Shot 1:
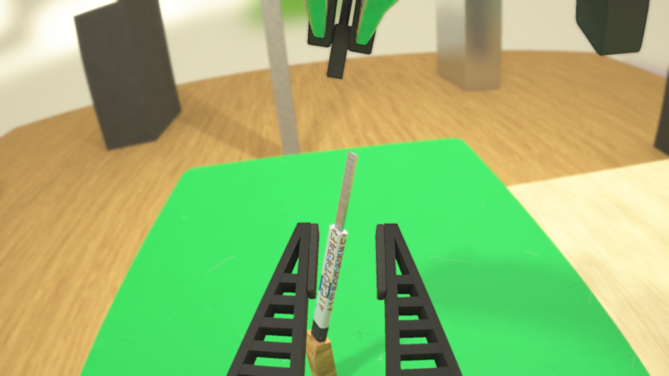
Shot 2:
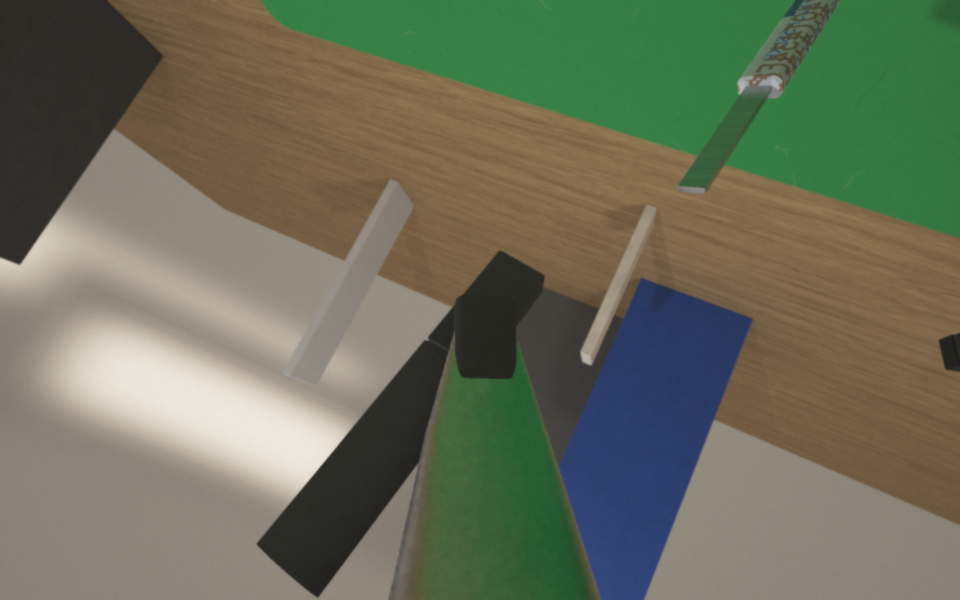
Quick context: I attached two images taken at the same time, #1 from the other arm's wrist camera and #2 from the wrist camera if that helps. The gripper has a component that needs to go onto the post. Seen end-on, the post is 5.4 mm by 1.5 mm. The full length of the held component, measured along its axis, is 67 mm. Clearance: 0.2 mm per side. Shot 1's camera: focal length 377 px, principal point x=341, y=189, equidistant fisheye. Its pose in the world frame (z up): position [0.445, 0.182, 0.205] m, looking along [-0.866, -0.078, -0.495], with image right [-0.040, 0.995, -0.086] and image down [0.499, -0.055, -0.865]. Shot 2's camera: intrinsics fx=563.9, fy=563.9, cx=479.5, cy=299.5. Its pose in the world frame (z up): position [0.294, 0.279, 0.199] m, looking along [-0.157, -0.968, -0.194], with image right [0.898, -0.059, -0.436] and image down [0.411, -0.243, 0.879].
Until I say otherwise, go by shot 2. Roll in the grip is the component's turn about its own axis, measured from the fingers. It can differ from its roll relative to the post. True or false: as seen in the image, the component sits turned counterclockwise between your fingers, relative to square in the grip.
True

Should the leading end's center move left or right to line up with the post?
right

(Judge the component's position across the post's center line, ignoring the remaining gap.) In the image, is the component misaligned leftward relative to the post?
Yes

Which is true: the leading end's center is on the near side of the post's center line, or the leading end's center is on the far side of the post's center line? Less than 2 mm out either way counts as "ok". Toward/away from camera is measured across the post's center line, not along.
far side

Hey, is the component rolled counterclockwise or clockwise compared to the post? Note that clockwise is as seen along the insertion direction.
clockwise

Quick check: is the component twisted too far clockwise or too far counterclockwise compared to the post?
clockwise
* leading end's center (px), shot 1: x=334, y=77
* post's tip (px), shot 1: x=353, y=153
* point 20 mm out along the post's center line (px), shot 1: x=361, y=106
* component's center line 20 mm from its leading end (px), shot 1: x=341, y=33
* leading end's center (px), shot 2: x=521, y=270
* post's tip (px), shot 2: x=691, y=190
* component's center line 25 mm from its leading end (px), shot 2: x=448, y=364
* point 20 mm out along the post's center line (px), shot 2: x=644, y=260
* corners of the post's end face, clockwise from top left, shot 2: x=677, y=185, x=704, y=188, x=705, y=194, x=678, y=191
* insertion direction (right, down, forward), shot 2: [0.57, -0.72, 0.40]
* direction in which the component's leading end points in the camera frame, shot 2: [0.57, -0.72, 0.40]
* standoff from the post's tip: 0.028 m
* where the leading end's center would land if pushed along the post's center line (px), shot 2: x=589, y=184
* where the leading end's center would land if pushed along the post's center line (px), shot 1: x=324, y=137

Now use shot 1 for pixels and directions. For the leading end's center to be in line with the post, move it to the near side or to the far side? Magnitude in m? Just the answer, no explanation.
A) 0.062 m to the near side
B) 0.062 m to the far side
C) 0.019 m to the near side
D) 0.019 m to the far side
C

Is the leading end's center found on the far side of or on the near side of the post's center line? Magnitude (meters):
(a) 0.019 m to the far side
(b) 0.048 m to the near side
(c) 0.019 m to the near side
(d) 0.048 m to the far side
a

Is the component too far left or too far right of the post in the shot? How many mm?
Left, 13 mm

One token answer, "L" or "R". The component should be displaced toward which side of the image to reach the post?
R
